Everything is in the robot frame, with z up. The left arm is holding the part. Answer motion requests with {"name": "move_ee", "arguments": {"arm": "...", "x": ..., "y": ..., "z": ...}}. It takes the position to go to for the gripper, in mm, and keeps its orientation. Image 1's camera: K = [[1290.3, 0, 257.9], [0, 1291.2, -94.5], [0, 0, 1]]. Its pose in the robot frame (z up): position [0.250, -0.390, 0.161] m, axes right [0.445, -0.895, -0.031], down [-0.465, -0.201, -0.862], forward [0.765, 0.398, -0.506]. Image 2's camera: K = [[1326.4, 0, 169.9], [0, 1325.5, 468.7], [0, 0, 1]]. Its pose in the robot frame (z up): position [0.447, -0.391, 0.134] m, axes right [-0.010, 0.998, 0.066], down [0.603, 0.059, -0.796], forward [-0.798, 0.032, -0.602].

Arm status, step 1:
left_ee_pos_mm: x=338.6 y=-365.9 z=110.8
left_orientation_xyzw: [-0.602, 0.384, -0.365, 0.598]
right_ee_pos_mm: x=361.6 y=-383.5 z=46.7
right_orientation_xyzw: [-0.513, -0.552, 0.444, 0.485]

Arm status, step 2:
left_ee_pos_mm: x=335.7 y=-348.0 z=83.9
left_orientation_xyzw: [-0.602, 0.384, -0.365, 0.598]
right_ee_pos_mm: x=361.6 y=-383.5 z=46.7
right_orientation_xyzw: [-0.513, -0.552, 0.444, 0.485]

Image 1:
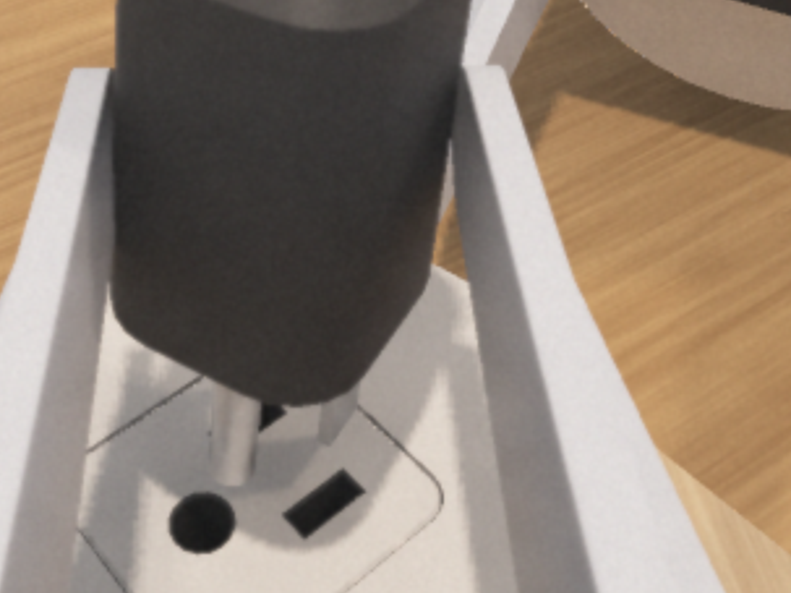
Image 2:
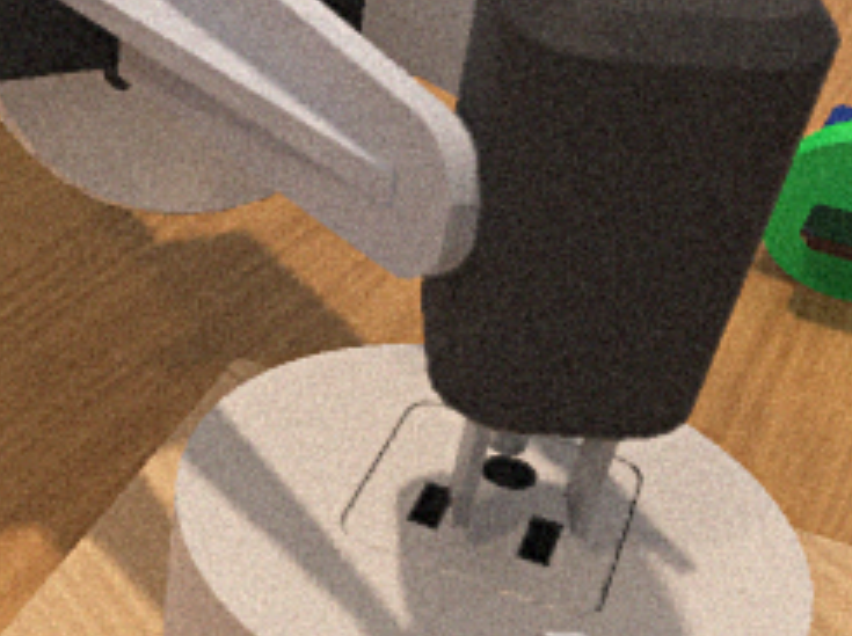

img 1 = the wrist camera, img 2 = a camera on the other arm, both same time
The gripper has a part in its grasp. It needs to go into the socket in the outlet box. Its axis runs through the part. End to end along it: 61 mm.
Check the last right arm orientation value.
[-0.513, -0.552, 0.444, 0.485]
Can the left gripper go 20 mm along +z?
{"name": "move_ee", "arguments": {"arm": "left", "x": 335.7, "y": -348.0, "z": 103.9}}
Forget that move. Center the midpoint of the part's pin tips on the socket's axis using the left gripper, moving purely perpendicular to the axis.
{"name": "move_ee", "arguments": {"arm": "left", "x": 332.4, "y": -347.9, "z": 83.9}}
